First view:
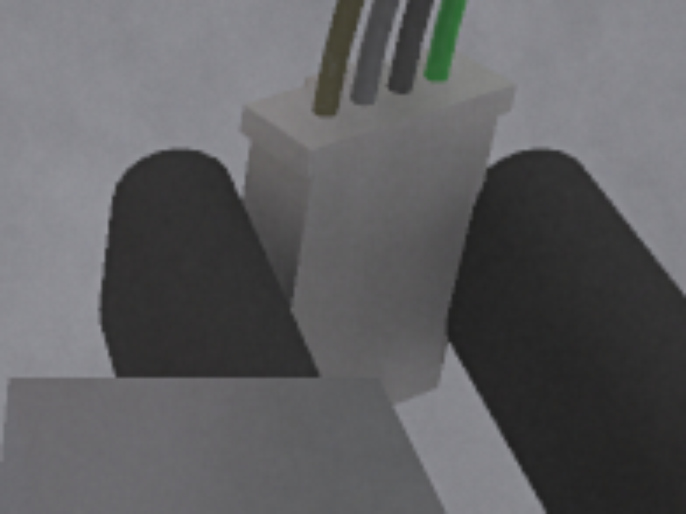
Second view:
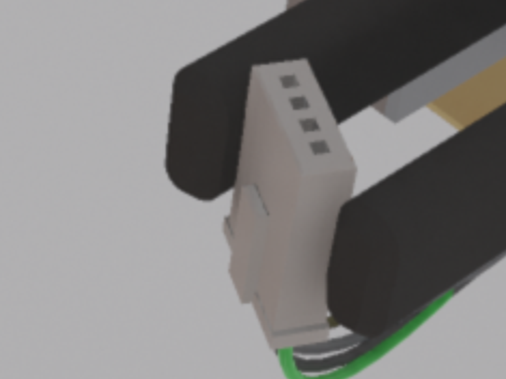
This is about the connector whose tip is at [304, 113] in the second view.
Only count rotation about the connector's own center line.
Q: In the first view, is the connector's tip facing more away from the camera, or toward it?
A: Away

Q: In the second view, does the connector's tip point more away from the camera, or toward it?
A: Toward

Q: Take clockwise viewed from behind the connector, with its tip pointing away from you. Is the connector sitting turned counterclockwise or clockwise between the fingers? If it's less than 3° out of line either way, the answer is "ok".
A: Counterclockwise
